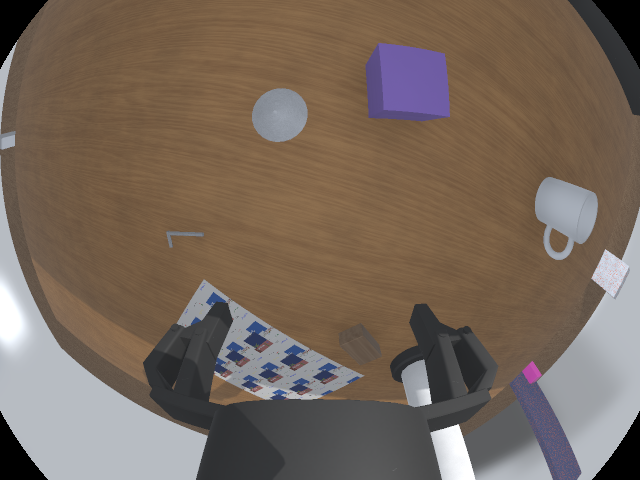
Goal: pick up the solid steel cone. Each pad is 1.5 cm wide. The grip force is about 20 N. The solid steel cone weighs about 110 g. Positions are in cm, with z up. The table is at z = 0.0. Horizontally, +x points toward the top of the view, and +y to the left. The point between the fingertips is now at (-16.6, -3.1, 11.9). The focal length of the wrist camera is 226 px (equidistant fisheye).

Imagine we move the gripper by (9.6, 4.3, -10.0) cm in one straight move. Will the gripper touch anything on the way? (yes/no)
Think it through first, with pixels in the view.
Path of the gripper's tip: (321, 317) to (270, 136)
Height above the table: 11.9 cm to 1.9 cm
Nothing is in the way.
Answer: no

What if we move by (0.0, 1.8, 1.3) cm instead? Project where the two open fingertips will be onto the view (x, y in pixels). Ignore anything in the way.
(195, 324) and (387, 333)

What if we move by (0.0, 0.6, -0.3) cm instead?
(223, 308) and (401, 311)

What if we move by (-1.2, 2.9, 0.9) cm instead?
(189, 331) and (363, 343)

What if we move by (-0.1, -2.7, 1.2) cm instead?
(270, 331) and (457, 323)

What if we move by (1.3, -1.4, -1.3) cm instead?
(255, 282) and (430, 281)

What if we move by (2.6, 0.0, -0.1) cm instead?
(220, 274) and (421, 276)

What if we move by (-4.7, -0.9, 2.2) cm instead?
(251, 388) and (414, 385)

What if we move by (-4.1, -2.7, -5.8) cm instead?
(292, 304) and (409, 302)
